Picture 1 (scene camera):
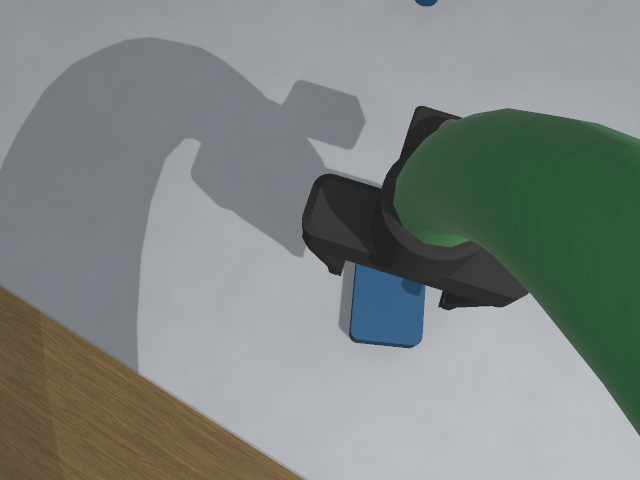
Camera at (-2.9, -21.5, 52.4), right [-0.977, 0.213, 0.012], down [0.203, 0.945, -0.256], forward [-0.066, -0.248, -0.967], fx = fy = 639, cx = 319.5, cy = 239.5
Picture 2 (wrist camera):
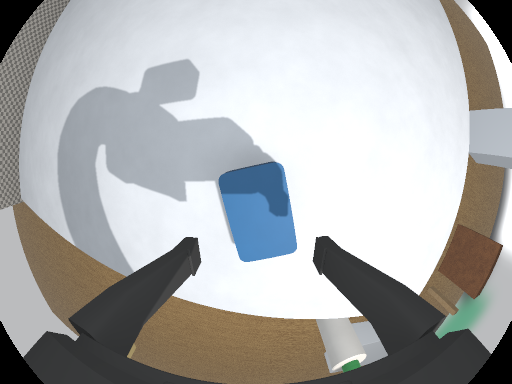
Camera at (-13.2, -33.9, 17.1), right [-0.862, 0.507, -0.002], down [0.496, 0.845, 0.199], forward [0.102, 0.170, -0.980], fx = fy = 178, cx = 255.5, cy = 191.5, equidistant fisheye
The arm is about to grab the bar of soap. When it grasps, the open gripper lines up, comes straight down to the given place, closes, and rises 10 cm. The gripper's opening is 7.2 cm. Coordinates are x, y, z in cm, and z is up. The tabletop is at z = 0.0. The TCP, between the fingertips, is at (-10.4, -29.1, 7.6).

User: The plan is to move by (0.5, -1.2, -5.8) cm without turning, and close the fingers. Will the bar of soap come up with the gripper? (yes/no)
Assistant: no

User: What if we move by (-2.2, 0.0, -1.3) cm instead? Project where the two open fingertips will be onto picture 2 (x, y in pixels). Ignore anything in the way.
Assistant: (230, 227) and (335, 224)

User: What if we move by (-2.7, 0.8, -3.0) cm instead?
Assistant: (244, 223) and (335, 221)
